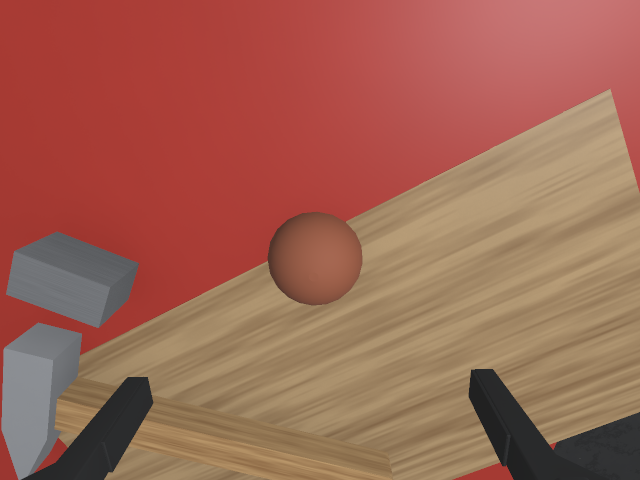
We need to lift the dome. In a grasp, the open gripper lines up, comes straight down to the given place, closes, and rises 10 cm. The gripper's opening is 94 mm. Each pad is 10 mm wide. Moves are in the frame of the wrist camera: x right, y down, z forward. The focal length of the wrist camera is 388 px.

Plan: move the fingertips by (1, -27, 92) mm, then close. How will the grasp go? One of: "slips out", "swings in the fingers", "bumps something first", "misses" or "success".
slips out

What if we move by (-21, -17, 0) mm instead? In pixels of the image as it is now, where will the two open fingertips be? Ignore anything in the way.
(79, 332) and (396, 324)

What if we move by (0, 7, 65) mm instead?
(211, 350) and (414, 345)
